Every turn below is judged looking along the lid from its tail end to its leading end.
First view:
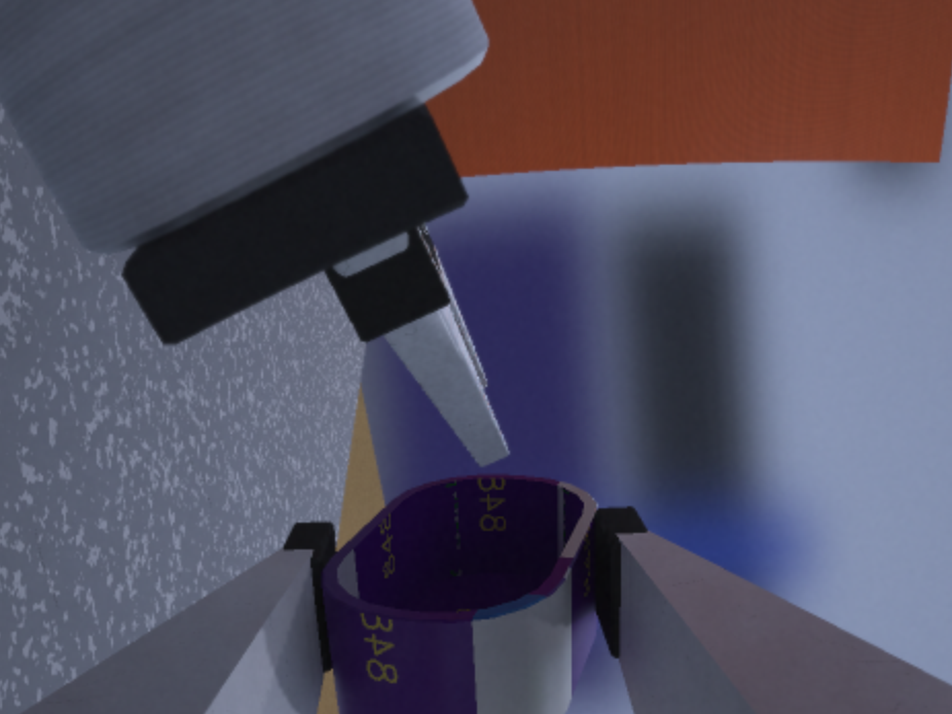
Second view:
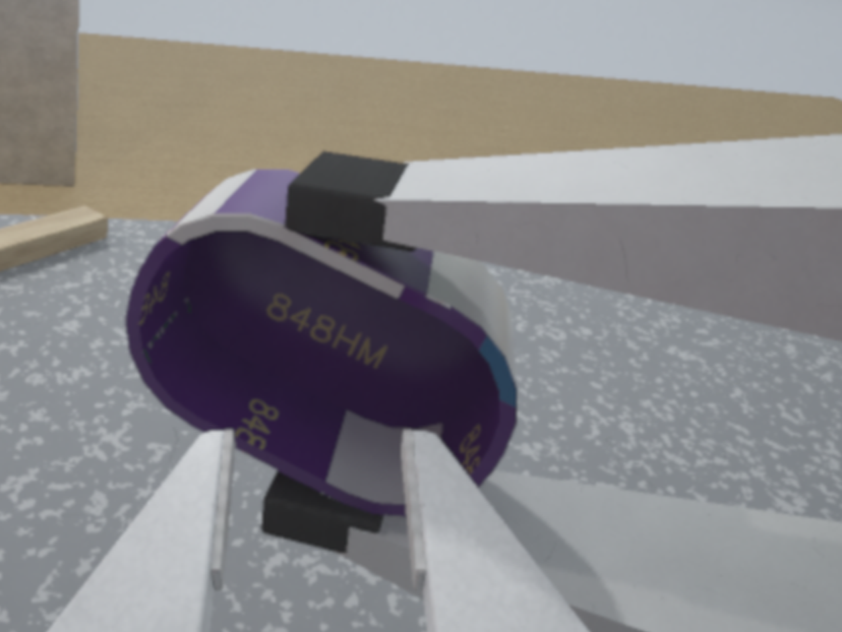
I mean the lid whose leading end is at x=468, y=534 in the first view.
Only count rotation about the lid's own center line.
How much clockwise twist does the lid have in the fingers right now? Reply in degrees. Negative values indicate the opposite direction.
-18.6
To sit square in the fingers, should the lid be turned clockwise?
Yes
